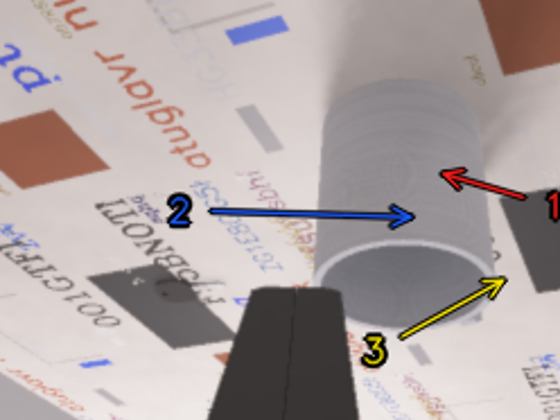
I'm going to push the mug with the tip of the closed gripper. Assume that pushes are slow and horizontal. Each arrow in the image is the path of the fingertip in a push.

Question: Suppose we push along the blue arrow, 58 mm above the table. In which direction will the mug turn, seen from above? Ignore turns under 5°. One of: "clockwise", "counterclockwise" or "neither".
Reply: clockwise
